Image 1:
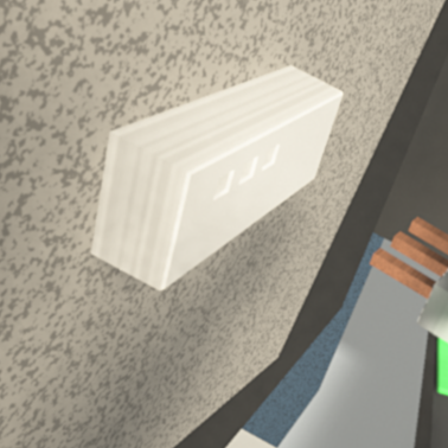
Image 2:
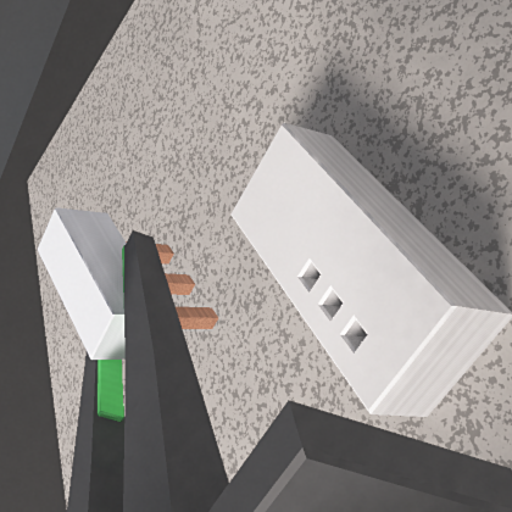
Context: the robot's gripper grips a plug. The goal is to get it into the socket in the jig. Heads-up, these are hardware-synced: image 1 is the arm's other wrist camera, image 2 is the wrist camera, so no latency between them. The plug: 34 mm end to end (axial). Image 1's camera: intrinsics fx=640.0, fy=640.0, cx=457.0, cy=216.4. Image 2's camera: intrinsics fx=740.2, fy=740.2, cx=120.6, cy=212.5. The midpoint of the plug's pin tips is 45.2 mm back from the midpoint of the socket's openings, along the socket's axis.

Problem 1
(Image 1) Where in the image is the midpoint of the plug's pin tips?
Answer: (395, 238)
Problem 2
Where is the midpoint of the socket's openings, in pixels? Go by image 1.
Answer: (248, 170)
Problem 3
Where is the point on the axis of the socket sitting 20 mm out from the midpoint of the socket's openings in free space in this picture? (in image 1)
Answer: (311, 203)
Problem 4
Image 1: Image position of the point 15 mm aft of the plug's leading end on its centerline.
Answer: (441, 266)
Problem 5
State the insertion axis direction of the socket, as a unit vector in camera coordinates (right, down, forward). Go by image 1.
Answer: [-0.89, -0.46, 0.06]
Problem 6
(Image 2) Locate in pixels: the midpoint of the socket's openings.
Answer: (330, 303)
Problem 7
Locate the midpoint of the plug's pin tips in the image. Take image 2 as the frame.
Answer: (189, 284)
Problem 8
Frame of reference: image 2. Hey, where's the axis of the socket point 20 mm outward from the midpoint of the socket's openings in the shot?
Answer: (273, 295)
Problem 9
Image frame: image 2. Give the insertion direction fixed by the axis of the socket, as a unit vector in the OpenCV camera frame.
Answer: [0.88, 0.16, 0.46]
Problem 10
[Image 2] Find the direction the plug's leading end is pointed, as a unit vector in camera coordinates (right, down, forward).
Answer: [0.84, 0.09, 0.54]
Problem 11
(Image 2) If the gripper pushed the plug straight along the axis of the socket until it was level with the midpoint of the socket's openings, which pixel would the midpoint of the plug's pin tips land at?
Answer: (325, 303)
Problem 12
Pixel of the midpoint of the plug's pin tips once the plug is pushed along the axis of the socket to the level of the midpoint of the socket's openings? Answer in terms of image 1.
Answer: (252, 164)
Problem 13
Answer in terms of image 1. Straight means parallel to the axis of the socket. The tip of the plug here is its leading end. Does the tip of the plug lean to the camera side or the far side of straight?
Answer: It leans to the far side, by 5°.
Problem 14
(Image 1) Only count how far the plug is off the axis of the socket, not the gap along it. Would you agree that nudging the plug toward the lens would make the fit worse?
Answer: No
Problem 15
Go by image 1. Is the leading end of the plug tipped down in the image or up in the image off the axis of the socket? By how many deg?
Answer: Up, 3 deg
